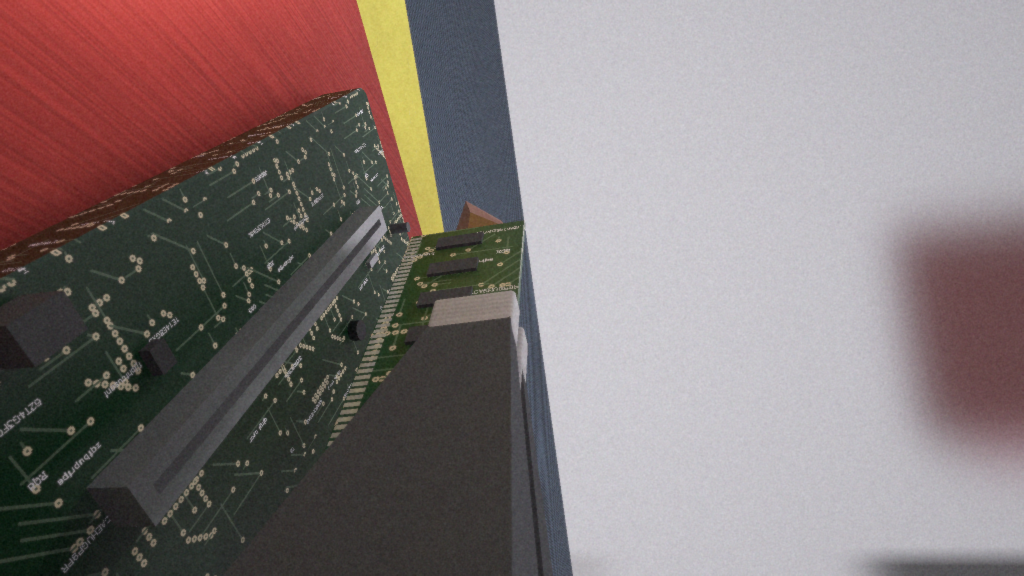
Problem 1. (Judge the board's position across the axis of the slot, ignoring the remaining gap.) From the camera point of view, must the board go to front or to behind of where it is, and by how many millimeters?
To front, 10.7 mm
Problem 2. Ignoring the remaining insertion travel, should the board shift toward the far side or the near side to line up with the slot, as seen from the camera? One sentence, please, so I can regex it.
It should shift toward the near side.
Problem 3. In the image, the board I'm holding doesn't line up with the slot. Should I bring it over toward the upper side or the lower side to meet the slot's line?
upper
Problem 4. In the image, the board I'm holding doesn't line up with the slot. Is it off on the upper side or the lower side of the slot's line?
lower
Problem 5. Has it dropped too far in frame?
Yes
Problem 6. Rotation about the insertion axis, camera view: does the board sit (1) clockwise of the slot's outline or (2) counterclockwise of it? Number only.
2
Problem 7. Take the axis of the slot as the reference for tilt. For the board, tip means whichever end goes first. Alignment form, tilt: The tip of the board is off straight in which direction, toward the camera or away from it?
The tip is off straight by 2.4° toward the camera.
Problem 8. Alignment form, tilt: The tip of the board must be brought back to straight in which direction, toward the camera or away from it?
The tip must be brought back 2.4° away from the camera.
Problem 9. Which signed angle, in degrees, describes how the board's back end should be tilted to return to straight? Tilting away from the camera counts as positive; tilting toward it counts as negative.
-2.4°
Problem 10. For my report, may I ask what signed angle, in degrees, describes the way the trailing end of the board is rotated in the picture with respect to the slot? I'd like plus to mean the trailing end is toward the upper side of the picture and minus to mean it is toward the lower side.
+1.9°
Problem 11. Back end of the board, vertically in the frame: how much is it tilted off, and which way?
1.9°, up
